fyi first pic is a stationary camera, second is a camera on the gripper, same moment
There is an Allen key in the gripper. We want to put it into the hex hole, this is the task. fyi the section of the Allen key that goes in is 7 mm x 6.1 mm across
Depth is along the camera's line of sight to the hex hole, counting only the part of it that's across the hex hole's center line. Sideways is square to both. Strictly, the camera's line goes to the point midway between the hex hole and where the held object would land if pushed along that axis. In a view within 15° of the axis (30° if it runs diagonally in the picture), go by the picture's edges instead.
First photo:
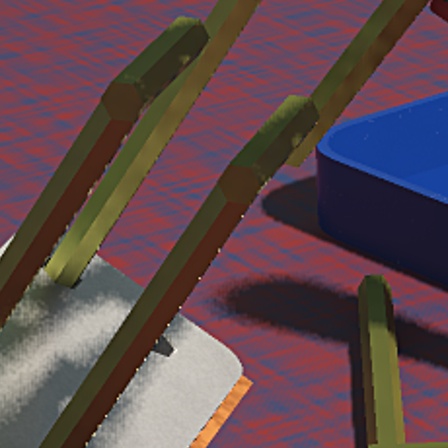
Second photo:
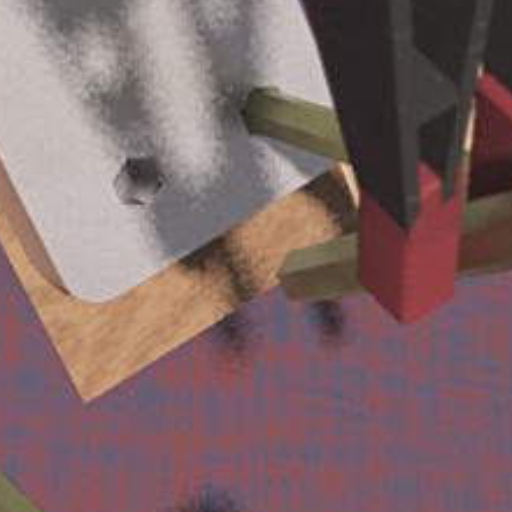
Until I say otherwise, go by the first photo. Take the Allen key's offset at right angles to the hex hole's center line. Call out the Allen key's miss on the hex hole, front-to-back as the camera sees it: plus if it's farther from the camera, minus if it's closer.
+3.3 mm
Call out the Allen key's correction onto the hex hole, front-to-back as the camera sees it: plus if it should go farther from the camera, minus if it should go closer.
-3.3 mm
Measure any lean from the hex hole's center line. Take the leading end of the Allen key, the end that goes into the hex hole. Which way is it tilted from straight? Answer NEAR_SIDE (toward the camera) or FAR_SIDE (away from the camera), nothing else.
FAR_SIDE
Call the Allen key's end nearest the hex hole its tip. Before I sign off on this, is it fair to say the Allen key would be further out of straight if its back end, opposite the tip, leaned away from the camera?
No
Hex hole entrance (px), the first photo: [158, 341]
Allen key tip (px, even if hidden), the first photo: [288, 152]
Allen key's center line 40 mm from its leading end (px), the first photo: [387, 25]
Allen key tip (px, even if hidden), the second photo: [302, 276]
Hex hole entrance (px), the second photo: [140, 183]
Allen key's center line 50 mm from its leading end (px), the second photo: [446, 245]
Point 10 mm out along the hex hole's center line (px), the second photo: [169, 196]
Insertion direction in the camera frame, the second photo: [-0.57, -0.23, 0.79]
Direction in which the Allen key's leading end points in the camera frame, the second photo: [-0.37, 0.05, 0.93]
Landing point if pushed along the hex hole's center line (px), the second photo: [149, 203]
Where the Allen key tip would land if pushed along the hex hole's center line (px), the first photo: [164, 334]
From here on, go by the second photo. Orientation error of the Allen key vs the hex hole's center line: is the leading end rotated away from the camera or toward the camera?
Away
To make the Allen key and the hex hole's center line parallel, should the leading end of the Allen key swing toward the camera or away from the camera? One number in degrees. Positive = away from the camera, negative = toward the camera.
-19
